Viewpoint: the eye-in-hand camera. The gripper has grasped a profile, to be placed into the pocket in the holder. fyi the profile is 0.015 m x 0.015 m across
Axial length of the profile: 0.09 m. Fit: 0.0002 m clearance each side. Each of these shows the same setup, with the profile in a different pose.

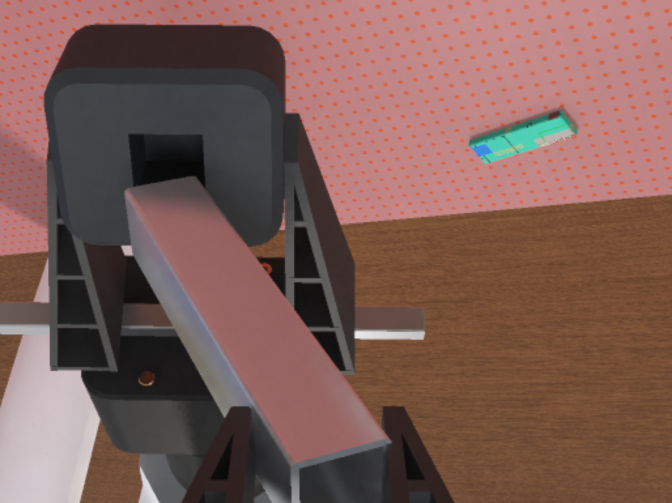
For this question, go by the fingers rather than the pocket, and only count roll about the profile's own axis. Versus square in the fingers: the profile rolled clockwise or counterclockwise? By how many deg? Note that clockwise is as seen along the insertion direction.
0°
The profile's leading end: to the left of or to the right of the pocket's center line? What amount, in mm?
right, 1.4 mm
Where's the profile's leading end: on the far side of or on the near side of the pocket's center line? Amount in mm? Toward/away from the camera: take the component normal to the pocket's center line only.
far side, 1.2 mm
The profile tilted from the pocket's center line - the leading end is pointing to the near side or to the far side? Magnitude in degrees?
far side, 8°

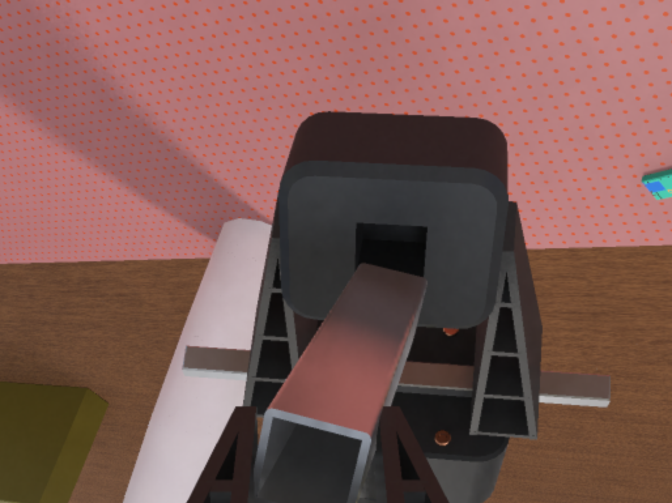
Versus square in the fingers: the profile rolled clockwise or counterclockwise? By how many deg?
clockwise, 12°
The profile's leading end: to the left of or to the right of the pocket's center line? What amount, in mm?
right, 0.6 mm
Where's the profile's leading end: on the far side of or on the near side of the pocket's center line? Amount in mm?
far side, 3.2 mm
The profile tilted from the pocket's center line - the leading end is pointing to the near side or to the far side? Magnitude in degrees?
far side, 18°

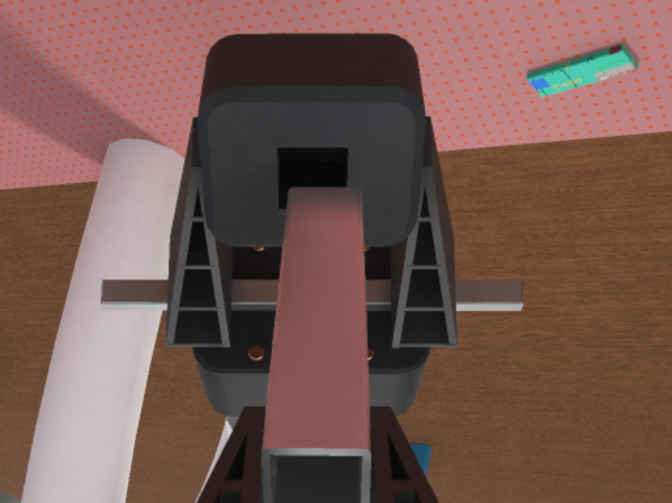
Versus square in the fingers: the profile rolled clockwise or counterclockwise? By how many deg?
0°
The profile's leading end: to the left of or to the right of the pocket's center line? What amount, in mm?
right, 2.6 mm
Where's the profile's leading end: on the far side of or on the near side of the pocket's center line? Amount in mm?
near side, 3.5 mm
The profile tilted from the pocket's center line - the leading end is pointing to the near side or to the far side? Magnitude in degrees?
far side, 10°

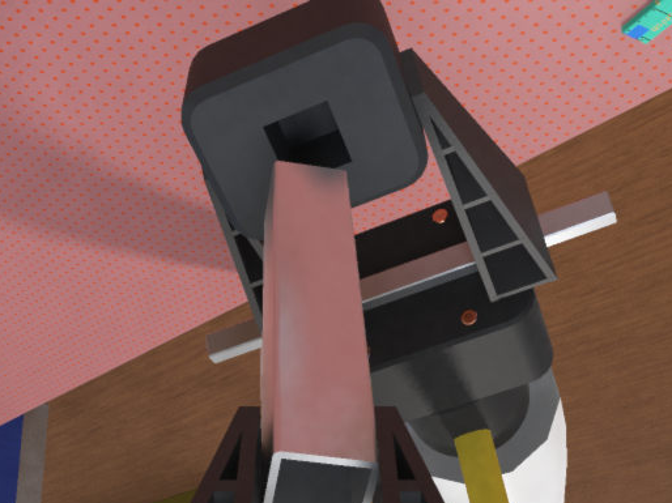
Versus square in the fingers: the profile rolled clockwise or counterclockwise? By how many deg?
clockwise, 10°
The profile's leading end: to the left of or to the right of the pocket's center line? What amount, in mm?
left, 0.8 mm
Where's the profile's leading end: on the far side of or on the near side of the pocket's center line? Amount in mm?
near side, 1.6 mm
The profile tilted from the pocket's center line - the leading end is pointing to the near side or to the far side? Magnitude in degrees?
0°

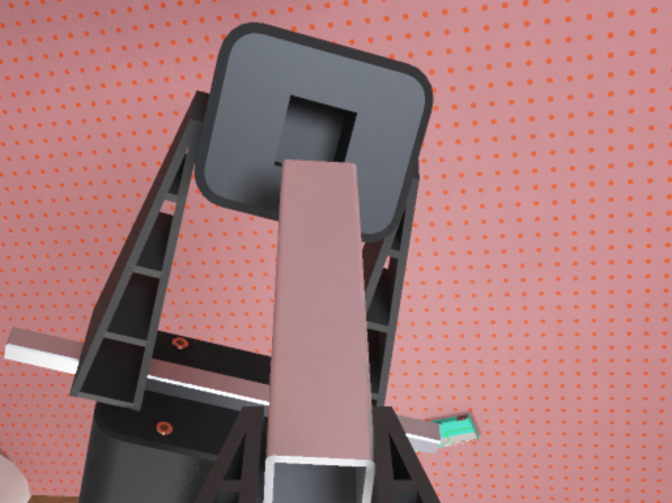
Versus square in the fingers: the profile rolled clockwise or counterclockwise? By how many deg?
clockwise, 4°
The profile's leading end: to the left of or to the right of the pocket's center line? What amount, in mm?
left, 2.3 mm
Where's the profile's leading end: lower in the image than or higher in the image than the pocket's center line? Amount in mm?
lower, 9.8 mm
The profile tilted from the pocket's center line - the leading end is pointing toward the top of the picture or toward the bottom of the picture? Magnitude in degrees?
up, 22°

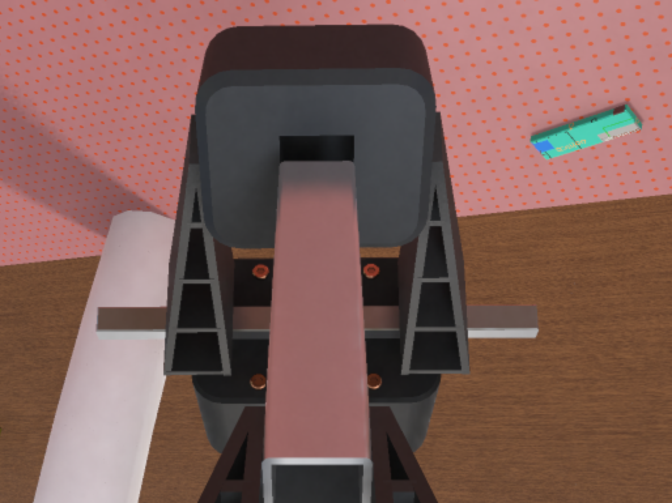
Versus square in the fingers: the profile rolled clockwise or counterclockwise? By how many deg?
0°
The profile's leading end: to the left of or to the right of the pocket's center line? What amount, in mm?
0.0 mm
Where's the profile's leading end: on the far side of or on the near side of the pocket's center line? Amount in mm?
0.0 mm
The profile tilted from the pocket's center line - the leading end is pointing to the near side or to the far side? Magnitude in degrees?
0°

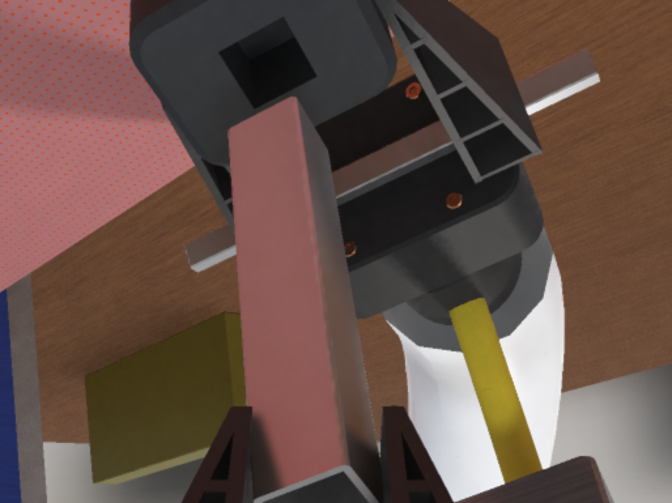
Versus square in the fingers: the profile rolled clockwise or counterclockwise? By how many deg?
counterclockwise, 27°
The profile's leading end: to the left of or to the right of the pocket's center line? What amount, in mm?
right, 0.1 mm
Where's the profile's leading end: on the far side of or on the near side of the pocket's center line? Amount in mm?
0.0 mm
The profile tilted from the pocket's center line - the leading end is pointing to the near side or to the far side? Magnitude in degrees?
0°

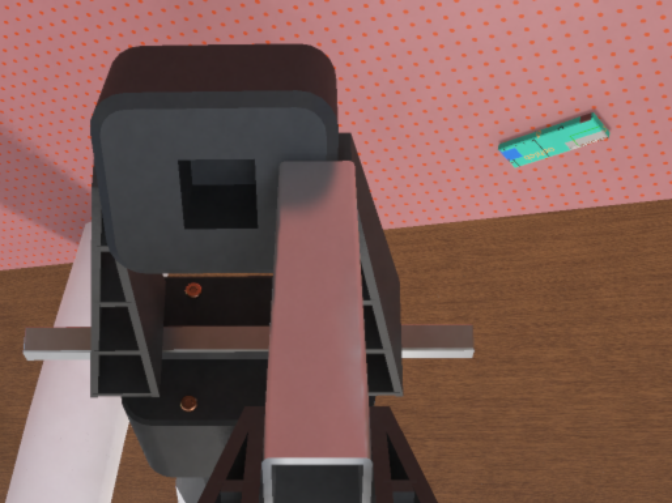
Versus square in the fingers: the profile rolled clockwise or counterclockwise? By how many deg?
0°
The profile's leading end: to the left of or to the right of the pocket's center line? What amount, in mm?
right, 20.0 mm
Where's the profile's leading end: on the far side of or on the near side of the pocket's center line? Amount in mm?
near side, 2.3 mm
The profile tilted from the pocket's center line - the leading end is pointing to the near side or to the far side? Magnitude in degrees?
0°
